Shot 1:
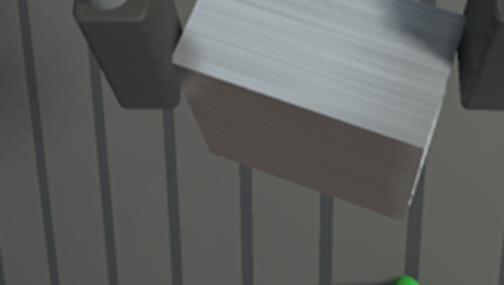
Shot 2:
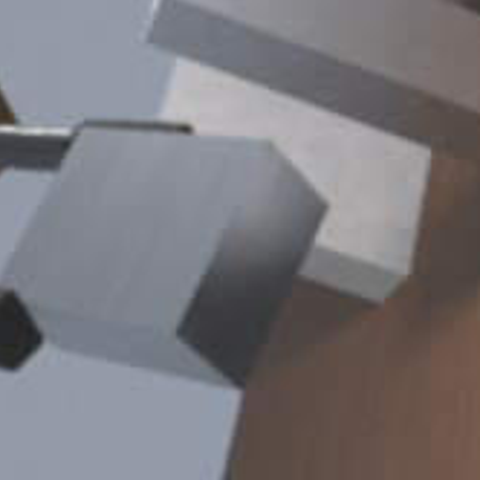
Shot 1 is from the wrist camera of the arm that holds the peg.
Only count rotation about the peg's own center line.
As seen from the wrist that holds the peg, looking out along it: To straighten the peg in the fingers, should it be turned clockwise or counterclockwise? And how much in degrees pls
counterclockwise, 20°

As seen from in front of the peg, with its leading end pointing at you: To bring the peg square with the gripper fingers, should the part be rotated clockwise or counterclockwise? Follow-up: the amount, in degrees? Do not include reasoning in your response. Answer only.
clockwise, 20°

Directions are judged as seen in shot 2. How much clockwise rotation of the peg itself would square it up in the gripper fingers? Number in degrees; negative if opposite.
20

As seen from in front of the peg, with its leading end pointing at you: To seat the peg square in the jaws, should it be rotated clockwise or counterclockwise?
clockwise
